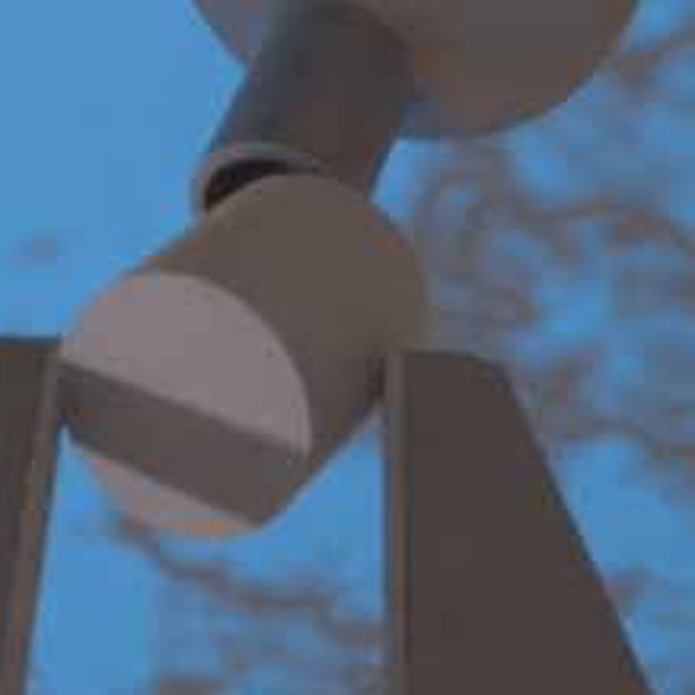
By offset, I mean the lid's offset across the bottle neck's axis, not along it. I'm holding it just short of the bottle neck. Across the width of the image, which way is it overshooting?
To the right.

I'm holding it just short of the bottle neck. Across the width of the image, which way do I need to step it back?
To the left.

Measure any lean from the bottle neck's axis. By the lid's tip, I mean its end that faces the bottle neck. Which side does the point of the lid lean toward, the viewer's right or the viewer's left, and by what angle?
The viewer's right, 14.5°

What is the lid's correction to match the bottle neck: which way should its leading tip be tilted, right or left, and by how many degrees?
Left, 14.5 degrees

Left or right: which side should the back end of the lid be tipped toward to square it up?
Right

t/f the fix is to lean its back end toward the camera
false

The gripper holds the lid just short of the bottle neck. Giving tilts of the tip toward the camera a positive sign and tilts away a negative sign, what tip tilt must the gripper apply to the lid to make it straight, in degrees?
+14.4°

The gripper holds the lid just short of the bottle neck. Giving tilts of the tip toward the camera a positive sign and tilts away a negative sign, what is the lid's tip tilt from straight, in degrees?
-14.4°
